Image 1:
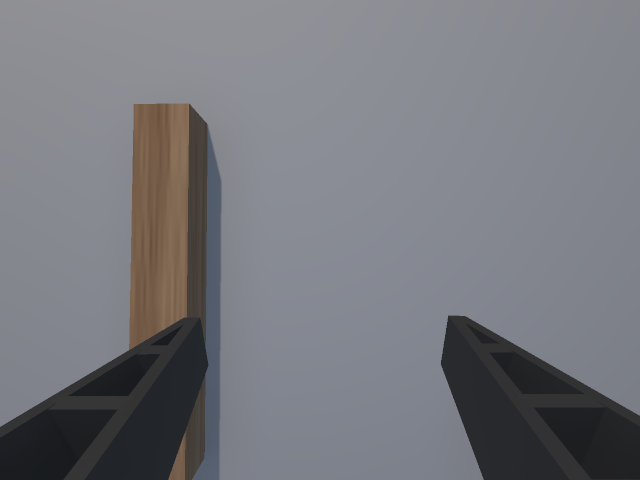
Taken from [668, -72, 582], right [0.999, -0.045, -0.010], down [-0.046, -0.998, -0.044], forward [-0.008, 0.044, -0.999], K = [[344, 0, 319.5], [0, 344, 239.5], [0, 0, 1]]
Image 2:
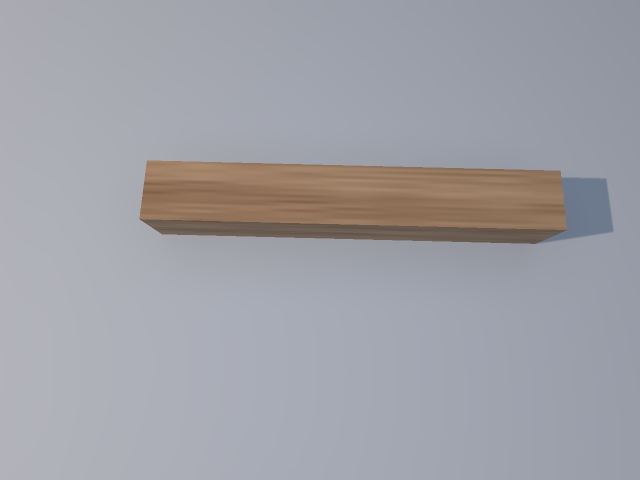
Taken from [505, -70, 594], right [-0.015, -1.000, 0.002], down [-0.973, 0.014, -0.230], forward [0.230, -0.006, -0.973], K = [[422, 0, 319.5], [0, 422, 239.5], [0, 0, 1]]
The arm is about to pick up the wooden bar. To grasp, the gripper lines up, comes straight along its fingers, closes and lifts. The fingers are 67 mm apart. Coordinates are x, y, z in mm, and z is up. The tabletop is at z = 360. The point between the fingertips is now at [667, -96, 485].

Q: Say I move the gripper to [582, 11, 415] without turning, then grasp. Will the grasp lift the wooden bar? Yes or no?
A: No
